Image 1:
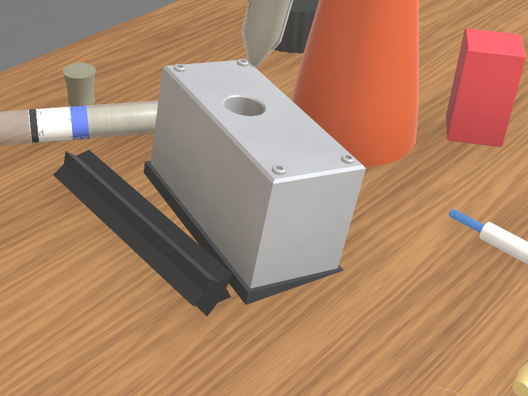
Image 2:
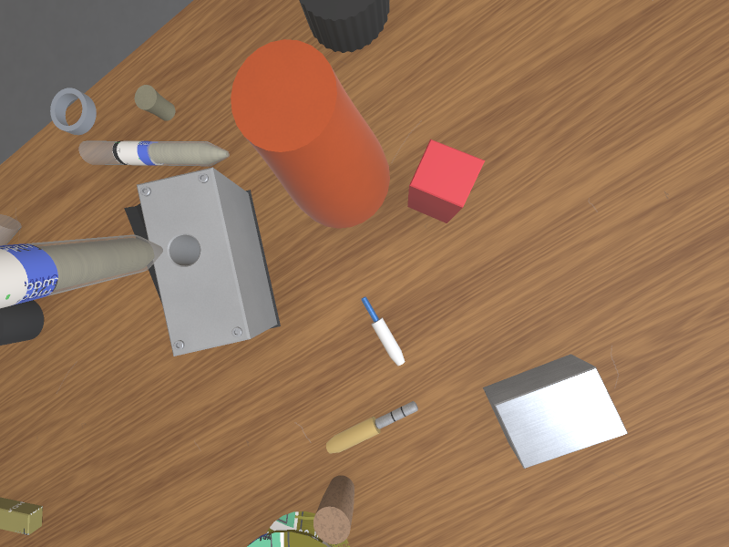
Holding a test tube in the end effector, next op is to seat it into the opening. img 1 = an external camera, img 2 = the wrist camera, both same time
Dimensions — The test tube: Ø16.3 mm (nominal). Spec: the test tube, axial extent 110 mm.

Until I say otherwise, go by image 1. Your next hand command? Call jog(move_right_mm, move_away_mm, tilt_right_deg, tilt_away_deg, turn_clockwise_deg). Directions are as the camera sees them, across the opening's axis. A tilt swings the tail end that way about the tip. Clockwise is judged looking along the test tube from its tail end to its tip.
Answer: jog(-0.5, 1.5, -4, 11, 0)
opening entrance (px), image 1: (244, 105)
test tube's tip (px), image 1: (253, 64)
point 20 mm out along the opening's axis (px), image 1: (252, 61)
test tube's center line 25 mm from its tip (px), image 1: (267, 12)
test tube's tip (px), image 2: (158, 249)
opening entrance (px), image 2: (183, 250)
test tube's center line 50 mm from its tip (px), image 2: (48, 268)
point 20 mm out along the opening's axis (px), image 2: (158, 246)
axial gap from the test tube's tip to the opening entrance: 19.5 mm
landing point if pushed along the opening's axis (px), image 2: (183, 253)
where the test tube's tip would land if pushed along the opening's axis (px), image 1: (245, 107)
